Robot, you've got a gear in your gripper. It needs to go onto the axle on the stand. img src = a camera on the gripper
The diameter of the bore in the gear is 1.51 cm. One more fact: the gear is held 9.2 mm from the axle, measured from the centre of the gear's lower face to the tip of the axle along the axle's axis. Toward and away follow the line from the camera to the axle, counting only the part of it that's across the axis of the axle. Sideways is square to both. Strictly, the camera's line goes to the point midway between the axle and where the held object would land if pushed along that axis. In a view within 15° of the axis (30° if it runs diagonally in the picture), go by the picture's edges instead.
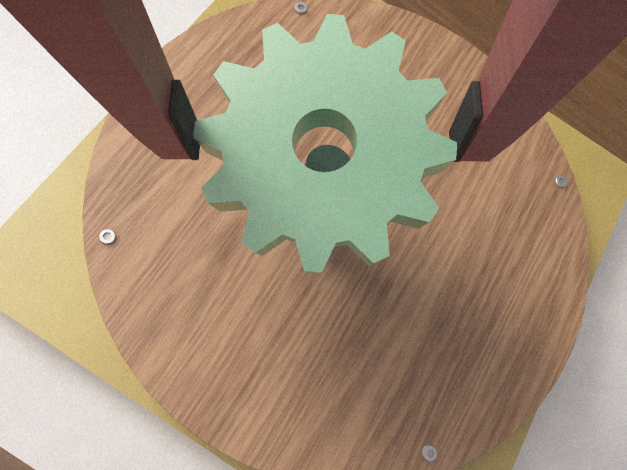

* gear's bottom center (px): (324, 155)
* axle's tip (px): (329, 166)
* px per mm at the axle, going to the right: 3.6
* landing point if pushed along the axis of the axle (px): (317, 169)
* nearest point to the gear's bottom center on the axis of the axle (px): (337, 152)
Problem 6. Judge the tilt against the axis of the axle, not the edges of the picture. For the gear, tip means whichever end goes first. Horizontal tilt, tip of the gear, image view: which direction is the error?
Right
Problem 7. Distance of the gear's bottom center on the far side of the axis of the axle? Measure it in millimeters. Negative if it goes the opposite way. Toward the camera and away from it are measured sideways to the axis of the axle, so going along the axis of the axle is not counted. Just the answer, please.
-2.5
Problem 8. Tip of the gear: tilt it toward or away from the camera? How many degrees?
Toward, 16.3°
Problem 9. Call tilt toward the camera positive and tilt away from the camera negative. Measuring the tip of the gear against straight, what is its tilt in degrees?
-16.3°
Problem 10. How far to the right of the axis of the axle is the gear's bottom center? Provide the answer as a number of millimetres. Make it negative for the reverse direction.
-2.6
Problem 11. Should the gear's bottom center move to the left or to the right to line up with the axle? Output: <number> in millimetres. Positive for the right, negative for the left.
2.6
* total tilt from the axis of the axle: 17.2°
